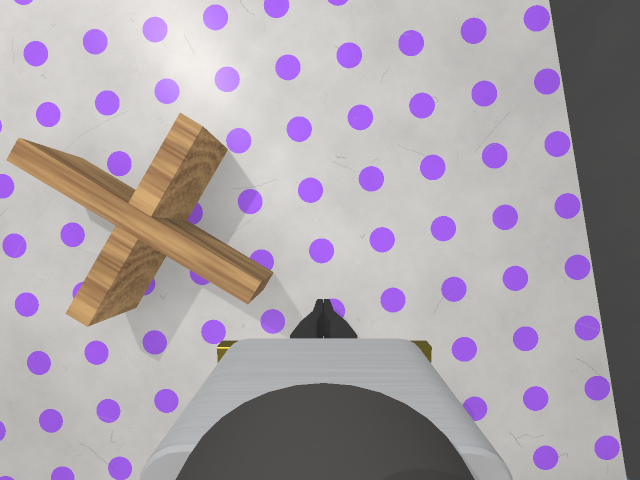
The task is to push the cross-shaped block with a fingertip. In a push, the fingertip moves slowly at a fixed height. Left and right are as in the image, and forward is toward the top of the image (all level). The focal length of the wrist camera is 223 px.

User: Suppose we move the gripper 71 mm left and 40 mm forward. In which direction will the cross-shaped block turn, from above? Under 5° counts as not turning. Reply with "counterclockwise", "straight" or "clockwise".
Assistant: straight

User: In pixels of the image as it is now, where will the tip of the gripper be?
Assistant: (222, 256)

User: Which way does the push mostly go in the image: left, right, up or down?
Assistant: left

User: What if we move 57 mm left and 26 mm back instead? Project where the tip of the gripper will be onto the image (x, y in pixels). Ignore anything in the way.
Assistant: (242, 350)
